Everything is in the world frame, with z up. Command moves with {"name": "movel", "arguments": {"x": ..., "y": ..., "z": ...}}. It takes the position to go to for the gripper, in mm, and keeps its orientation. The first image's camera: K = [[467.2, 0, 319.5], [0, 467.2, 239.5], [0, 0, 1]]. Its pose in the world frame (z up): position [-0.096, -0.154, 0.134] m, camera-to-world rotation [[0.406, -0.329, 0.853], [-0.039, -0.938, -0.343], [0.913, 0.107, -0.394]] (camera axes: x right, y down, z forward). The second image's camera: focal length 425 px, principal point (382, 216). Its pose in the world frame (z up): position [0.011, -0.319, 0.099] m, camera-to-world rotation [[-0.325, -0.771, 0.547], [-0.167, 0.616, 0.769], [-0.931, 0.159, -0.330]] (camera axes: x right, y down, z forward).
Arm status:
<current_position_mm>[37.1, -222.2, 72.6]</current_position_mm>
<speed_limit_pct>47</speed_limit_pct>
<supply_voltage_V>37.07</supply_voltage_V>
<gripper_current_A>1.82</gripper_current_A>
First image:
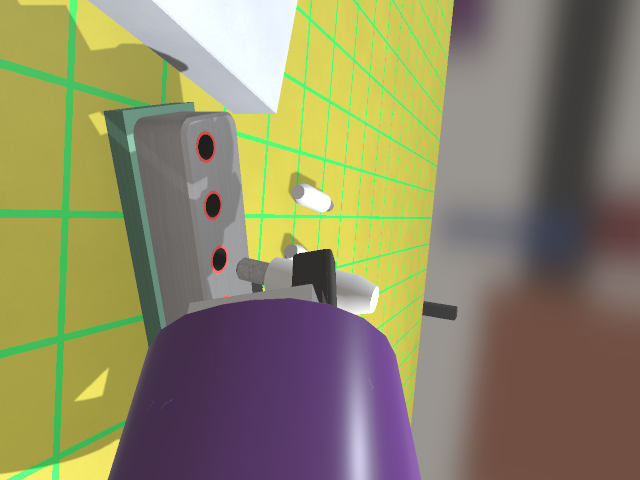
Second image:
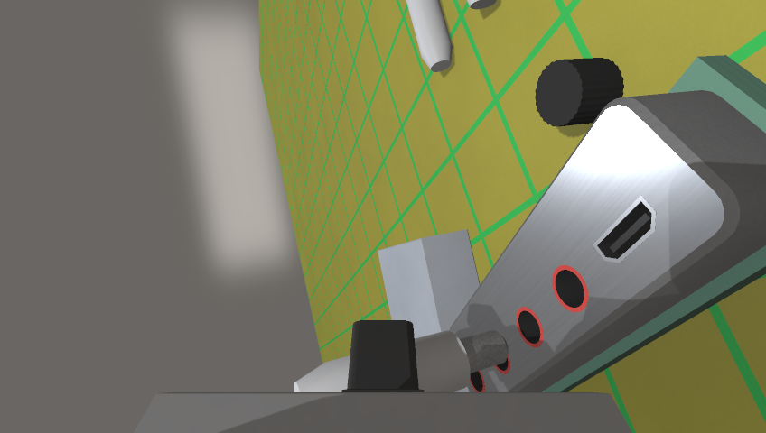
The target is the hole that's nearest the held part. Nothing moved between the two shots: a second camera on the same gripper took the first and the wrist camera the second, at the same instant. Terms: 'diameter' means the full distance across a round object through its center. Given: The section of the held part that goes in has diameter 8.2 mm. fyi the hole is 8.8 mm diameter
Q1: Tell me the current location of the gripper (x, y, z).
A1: [37.1, -222.2, 72.6]

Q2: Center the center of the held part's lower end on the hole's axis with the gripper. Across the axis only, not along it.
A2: {"name": "movel", "arguments": {"x": 39.7, "y": -221.3, "z": 72.6}}
